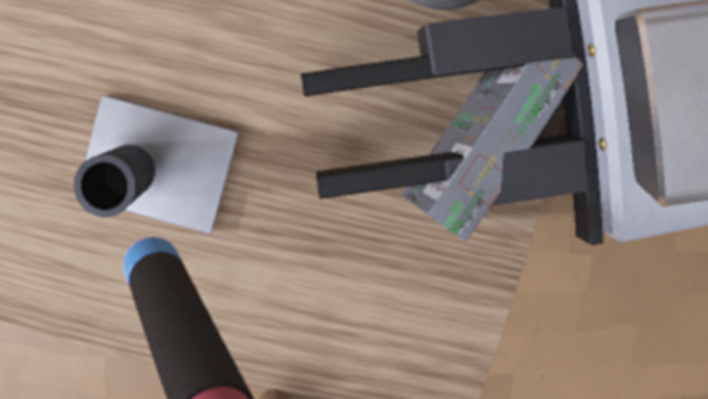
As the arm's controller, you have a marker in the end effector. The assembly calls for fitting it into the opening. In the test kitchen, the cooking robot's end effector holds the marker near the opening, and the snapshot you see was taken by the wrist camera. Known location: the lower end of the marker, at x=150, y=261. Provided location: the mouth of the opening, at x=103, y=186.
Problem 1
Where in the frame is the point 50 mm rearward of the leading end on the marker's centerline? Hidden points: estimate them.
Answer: x=194, y=363
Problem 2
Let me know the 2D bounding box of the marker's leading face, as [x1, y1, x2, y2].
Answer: [126, 238, 174, 283]
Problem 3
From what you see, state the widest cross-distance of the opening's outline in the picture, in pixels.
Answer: 49 px
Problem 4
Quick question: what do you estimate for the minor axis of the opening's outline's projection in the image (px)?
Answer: 47 px
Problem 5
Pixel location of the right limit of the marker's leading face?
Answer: x=175, y=258
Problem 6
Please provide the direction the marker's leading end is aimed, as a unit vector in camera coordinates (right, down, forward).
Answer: [-0.29, -0.31, 0.90]
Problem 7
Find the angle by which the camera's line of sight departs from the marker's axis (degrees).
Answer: 27°
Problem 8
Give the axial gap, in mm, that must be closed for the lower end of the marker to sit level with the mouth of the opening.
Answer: 50 mm
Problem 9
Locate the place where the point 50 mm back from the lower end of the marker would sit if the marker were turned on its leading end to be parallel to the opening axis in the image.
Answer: x=112, y=322
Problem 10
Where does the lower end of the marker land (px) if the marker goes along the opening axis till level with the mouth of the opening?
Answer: x=173, y=225
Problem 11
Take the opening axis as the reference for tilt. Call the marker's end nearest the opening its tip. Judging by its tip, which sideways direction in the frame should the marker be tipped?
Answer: Right
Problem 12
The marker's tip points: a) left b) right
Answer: a
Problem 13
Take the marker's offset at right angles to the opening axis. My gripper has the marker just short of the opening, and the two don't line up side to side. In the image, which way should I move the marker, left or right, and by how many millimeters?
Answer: Left, 24 mm
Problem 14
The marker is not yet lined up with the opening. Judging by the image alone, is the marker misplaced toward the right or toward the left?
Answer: Toward the right
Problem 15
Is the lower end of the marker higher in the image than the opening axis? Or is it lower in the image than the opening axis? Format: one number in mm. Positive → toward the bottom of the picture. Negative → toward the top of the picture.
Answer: 14
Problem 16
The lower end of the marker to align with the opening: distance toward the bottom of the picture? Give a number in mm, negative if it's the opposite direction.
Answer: -14
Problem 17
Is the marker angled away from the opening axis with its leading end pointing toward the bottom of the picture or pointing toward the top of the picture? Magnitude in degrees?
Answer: up, 11°
